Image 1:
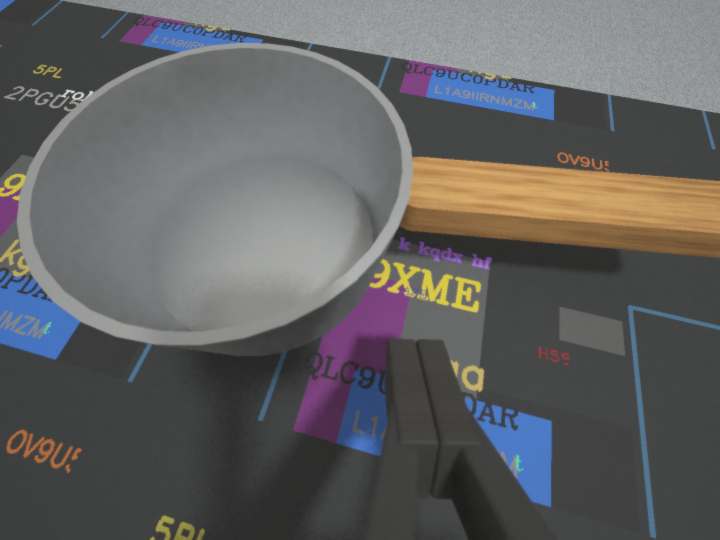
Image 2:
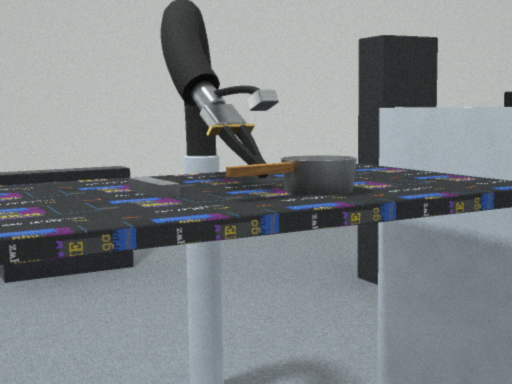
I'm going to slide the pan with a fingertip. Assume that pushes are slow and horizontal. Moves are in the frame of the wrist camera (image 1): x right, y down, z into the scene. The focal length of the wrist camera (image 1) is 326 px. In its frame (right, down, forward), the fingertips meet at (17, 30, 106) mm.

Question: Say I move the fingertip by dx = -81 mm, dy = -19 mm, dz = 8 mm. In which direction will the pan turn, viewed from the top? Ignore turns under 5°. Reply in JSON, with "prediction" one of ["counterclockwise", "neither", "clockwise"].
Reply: {"prediction": "clockwise"}

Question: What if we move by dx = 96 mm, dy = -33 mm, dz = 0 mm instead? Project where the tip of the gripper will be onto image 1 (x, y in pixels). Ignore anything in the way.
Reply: (706, 262)
